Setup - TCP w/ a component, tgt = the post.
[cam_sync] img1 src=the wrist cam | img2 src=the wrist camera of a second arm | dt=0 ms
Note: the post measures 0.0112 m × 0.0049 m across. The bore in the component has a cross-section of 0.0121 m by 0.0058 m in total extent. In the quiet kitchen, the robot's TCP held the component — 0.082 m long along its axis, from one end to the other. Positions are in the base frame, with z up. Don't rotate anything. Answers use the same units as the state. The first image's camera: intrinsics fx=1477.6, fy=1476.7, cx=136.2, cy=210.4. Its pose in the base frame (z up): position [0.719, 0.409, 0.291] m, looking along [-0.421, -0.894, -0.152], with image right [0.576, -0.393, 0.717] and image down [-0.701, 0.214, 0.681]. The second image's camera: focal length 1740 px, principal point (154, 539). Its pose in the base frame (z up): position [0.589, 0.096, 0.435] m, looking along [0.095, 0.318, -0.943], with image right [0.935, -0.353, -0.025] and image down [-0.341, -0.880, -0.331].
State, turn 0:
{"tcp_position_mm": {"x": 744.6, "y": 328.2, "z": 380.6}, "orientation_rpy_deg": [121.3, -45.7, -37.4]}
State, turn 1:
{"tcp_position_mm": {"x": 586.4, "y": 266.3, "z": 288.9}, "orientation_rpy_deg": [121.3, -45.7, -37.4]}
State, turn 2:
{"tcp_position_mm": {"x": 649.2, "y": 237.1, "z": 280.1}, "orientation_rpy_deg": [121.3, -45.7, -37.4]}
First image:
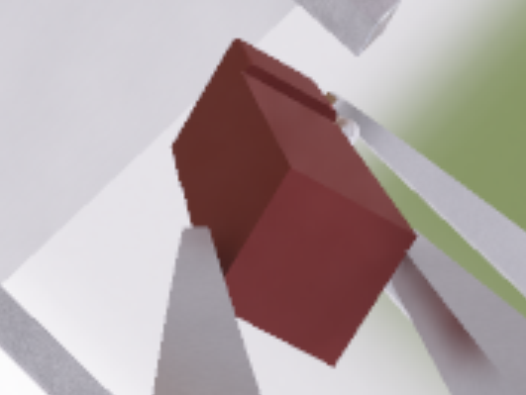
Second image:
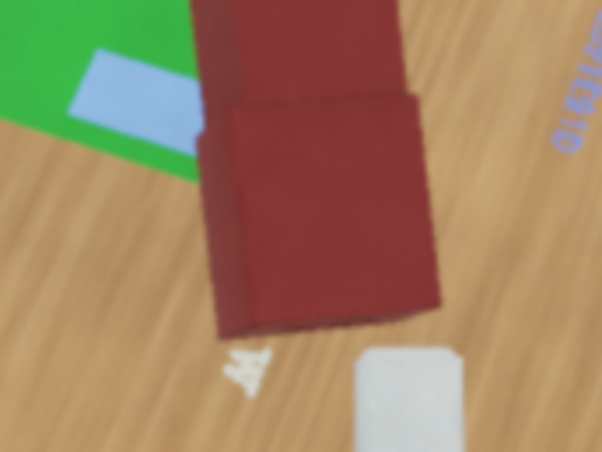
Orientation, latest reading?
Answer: [121.3, -45.7, -37.4]
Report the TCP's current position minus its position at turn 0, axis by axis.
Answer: {"x": -95.4, "y": -91.1, "z": -100.5}
